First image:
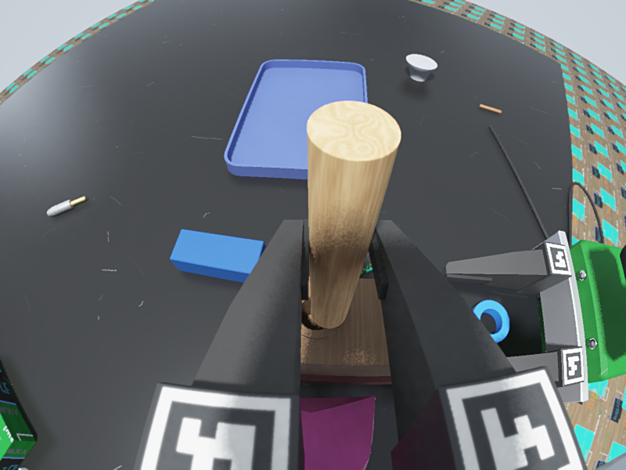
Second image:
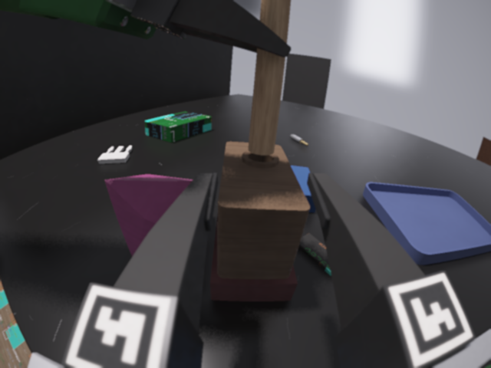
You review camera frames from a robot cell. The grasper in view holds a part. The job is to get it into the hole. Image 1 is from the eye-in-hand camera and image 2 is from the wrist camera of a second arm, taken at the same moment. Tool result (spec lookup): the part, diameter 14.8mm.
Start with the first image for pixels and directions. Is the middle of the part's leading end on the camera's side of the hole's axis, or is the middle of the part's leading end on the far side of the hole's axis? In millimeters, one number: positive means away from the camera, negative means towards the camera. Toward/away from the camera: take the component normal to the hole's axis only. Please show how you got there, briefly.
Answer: The first image: tip at [328, 311], hole at [316, 312]
The second image: tip at [261, 150], hole at [260, 156]
Let g be the gap along the axis, d the offset away from the first image's camera, and s the offset to the right in the first image
s ≈ 5.1 mm
In the first image it looks 0.9 mm out along the axis: 0.29 g + 0.95 d - 0.06 s = 0.9
In the second image it looks 3.5 mm out along the axis: 0.93 g + 0.03 d - 0.37 s = 3.5
Solving: g = 5.8 mm, d = -0.5 mm
=> -0.5
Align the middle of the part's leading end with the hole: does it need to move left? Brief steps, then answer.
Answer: Tip at [328, 311], hole at [316, 312]
Gap along the axis ≈ 5.8 mm
Pushed straight in, it lands at [328, 315]
Its miss has a component of 11.9 px right
Scale that way ≈ 2.36 px/mm
Offset = 11.9 / 2.36 = 5.0 mm
=> Yes
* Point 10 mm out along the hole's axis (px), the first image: [316, 305]
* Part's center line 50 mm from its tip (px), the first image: [337, 254]
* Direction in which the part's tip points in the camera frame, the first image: [0.00, 0.52, 0.86]
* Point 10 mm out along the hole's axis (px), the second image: [262, 140]
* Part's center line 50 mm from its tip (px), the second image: [270, 60]
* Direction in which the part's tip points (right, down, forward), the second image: [-0.08, 0.87, 0.48]
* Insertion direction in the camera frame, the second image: [-0.08, 0.87, 0.48]
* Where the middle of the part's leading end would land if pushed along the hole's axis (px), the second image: [260, 159]
